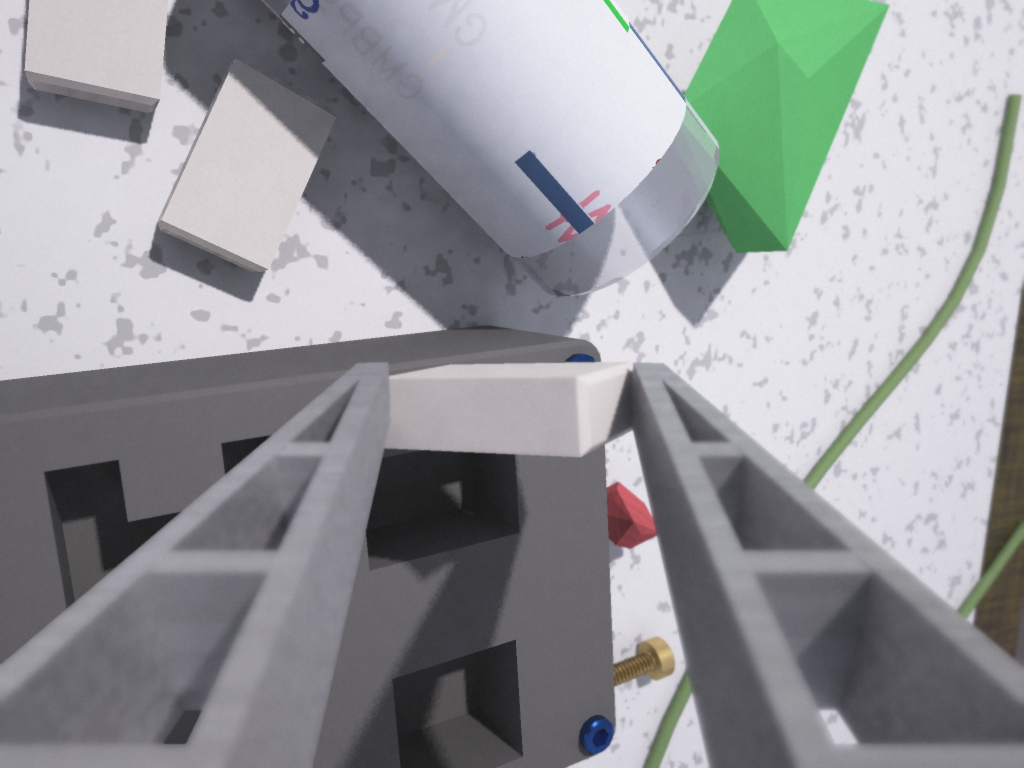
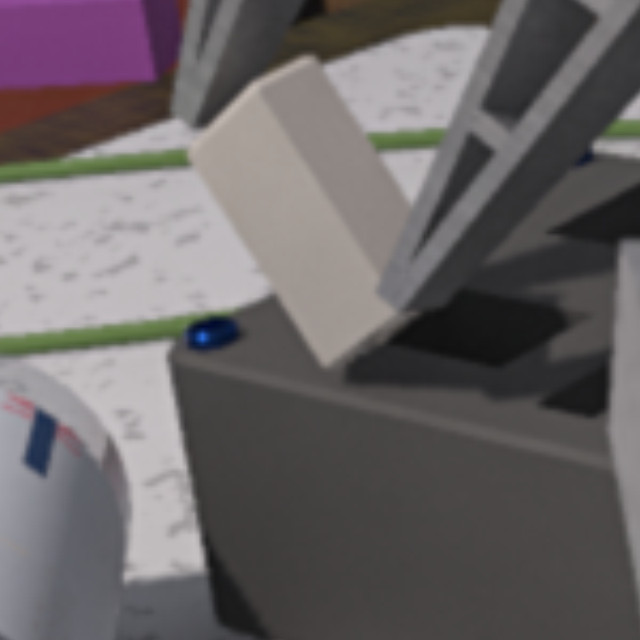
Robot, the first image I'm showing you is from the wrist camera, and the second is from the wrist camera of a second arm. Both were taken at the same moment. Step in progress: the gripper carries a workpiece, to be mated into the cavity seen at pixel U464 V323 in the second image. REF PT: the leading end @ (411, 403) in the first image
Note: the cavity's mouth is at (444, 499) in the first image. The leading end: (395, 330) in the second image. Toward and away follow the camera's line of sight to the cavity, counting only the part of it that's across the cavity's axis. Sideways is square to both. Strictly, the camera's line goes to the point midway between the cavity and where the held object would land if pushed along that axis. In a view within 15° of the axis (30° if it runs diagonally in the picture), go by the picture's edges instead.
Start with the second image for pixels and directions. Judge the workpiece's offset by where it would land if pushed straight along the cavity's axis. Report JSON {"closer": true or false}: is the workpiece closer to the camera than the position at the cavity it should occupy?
{"closer": true}

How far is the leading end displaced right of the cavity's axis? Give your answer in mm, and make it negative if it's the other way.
-8.0

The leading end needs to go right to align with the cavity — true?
yes

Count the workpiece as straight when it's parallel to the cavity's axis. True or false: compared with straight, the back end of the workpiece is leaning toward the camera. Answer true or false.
false

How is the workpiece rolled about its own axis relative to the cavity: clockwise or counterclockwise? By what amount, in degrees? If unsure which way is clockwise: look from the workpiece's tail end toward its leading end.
3° clockwise
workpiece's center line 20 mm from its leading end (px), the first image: (537, 404)
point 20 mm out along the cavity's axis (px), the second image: (441, 164)
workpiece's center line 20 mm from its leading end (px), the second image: (298, 181)
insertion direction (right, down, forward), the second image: [0.16, 0.92, 0.35]
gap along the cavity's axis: 7.2 mm
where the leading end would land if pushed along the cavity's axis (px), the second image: (404, 388)
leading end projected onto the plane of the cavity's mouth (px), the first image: (394, 396)

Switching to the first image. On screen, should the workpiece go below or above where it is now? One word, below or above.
below

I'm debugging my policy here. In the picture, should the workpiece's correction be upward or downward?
Downward

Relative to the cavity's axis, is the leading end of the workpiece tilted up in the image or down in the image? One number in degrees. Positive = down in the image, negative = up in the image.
21

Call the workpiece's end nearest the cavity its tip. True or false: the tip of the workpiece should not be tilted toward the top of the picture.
False
